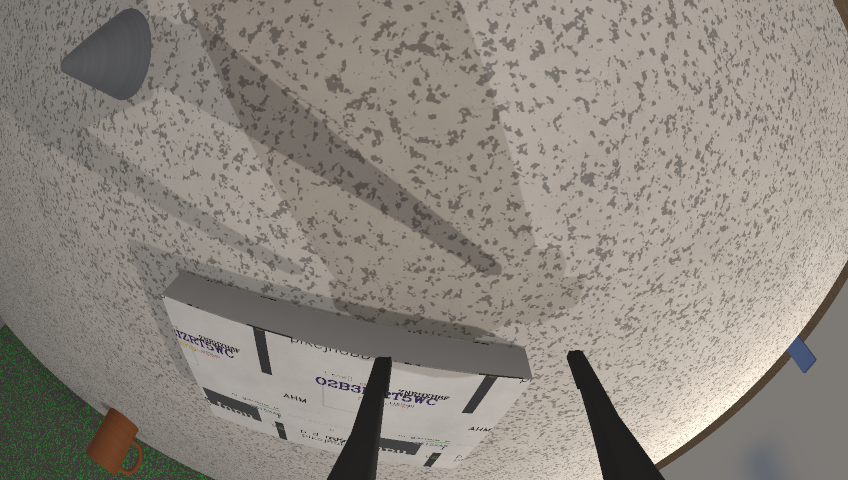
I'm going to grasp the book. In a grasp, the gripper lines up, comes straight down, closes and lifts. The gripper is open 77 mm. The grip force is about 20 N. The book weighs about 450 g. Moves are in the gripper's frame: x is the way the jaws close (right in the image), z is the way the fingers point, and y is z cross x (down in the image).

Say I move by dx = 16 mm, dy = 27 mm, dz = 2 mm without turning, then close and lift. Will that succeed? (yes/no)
no

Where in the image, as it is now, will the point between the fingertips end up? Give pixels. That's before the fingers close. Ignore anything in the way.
[508, 388]
